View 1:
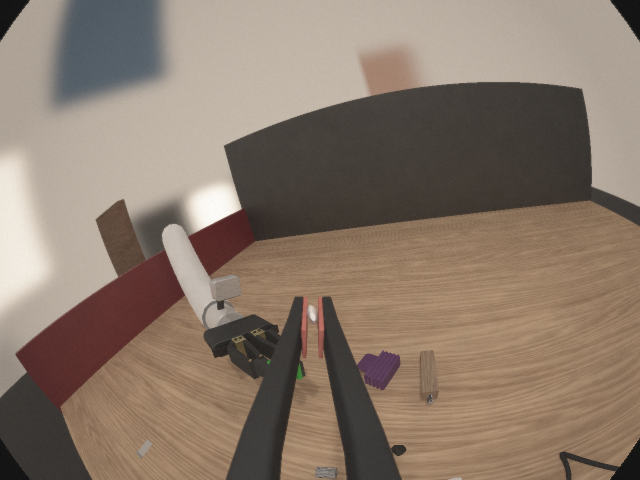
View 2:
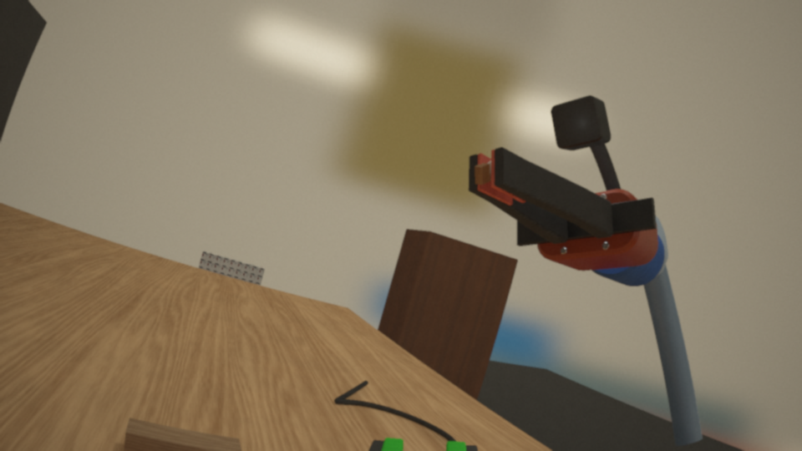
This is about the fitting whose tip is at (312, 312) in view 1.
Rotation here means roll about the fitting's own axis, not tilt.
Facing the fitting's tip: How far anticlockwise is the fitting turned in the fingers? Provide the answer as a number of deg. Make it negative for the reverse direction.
-18
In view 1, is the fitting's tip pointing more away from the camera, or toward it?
away
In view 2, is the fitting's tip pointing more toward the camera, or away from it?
toward
